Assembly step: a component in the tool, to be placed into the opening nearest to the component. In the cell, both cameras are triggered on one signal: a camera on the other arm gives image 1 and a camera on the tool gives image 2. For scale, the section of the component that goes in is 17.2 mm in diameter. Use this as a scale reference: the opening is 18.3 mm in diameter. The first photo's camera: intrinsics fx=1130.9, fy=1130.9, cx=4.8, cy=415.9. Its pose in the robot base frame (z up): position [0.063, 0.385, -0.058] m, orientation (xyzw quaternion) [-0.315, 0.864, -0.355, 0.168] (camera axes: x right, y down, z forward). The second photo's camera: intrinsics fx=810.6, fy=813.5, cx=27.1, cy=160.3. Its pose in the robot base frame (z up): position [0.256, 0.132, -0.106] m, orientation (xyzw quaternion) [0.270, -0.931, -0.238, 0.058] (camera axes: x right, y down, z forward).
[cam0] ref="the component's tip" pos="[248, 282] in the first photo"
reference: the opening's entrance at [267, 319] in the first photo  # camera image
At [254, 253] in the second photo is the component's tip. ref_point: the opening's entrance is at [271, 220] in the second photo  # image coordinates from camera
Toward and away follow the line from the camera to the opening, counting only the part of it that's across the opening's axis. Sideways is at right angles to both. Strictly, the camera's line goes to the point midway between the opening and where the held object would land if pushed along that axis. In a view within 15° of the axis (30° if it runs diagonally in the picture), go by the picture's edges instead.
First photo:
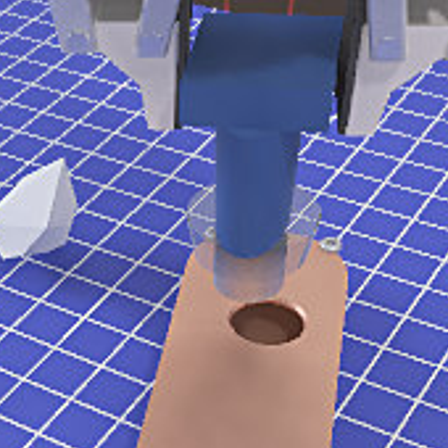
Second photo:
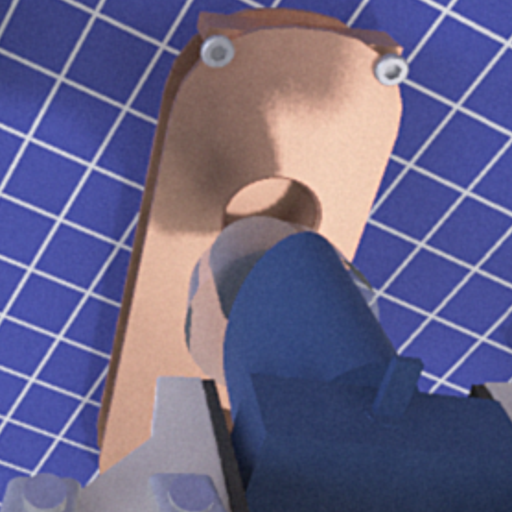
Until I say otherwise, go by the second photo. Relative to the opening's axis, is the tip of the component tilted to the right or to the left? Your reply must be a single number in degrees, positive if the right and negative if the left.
1
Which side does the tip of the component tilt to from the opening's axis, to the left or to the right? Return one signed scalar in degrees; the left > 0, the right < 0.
-1
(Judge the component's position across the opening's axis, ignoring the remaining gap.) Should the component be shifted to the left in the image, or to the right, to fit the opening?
It should be shifted to the right.
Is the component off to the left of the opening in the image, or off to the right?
It's off to the left.
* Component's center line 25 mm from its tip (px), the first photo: [254, 196]
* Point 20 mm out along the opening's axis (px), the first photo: [275, 255]
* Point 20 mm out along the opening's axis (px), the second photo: [299, 281]
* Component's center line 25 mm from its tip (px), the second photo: [286, 344]
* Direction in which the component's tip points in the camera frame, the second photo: [0.05, -0.47, 0.88]
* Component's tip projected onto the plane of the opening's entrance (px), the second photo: [241, 220]
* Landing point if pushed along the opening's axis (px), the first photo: [244, 318]
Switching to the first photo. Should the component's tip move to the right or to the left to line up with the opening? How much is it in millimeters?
6 mm right
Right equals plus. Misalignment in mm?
-6 mm
